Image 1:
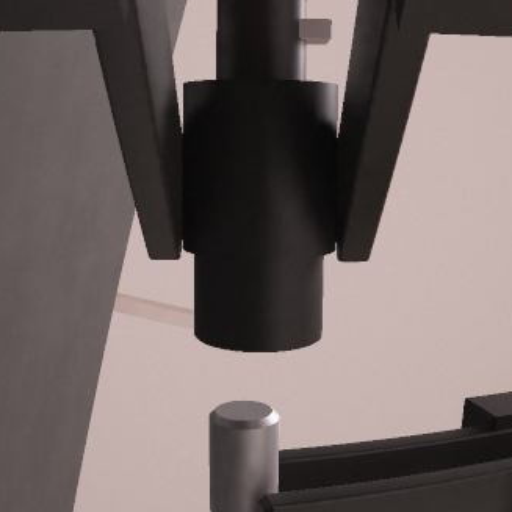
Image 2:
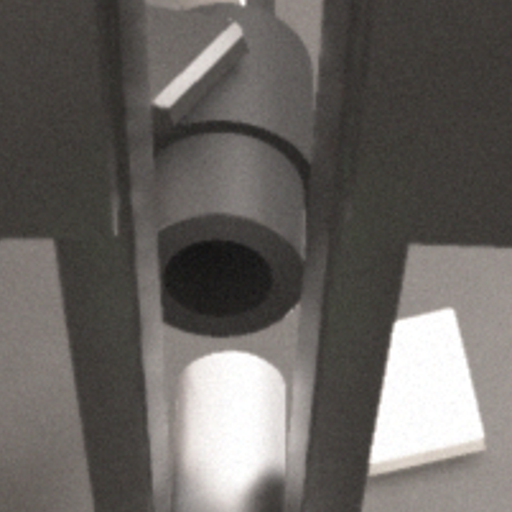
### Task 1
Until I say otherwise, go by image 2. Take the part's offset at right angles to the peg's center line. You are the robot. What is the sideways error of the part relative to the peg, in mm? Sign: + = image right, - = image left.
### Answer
-2.4 mm
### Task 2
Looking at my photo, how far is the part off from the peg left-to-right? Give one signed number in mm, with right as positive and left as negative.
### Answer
-2.4 mm
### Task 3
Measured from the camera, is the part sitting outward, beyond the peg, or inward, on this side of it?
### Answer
Inward
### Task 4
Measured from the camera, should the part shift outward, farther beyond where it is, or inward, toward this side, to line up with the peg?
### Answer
Outward
